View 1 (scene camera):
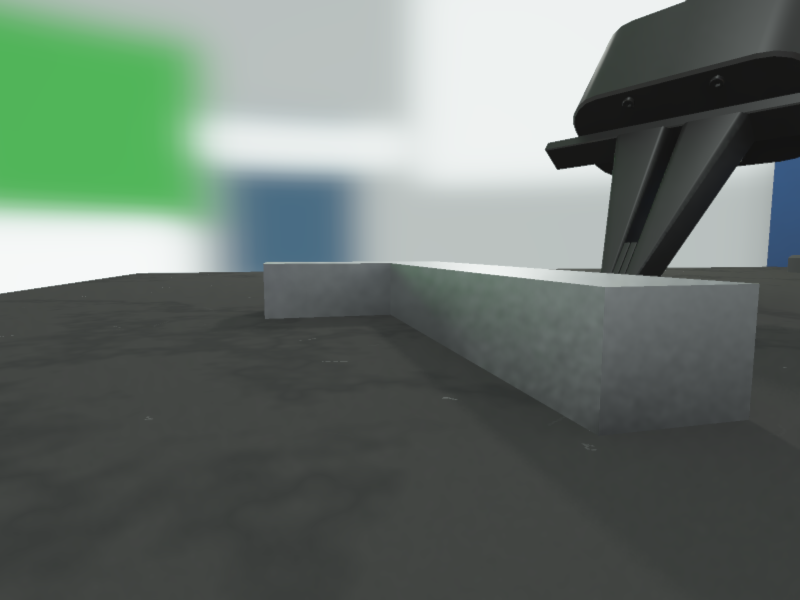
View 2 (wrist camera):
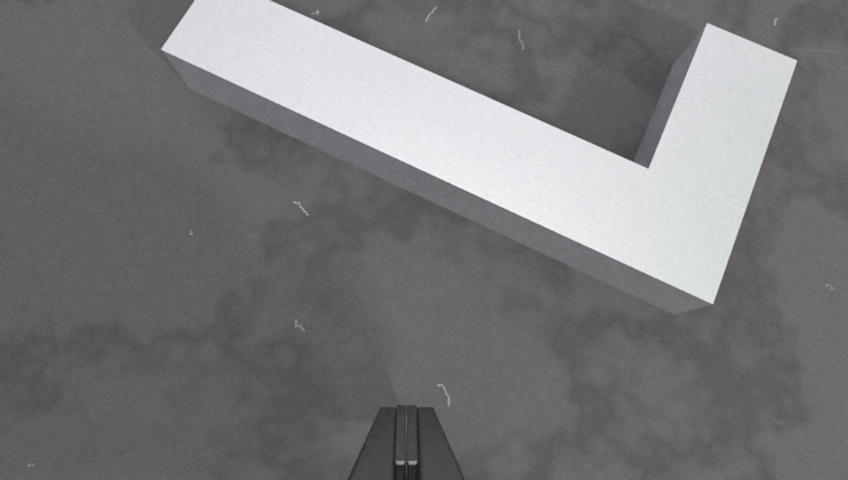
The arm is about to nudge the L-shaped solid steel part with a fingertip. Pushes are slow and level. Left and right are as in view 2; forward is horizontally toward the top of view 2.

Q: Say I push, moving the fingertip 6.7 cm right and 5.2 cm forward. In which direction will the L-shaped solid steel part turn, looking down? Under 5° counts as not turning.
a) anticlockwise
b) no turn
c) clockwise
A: a
